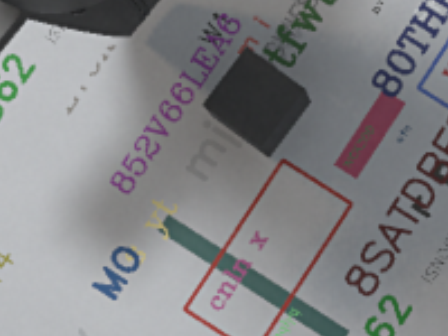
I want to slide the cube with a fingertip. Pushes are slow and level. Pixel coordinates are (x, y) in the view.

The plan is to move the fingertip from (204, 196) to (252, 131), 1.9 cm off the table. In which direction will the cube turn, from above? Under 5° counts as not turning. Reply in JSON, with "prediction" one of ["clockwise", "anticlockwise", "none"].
{"prediction": "anticlockwise"}
